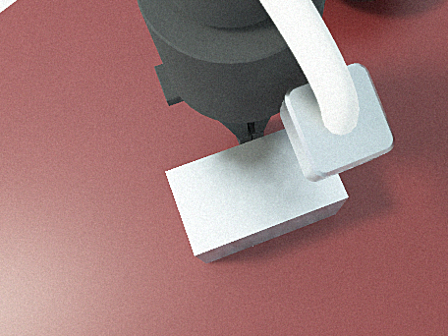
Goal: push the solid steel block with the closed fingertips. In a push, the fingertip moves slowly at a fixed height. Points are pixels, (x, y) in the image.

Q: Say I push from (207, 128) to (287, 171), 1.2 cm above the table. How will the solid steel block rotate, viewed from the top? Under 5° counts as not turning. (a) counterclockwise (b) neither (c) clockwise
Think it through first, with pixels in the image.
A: In the image, it goes mostly right.
The center of mass is at (257, 194). Projected to the push's height, it's at (257, 199).
The push's line passes above the center of mass.
Pushing right, above the center of mass, turns it clockwise.
Answer: c
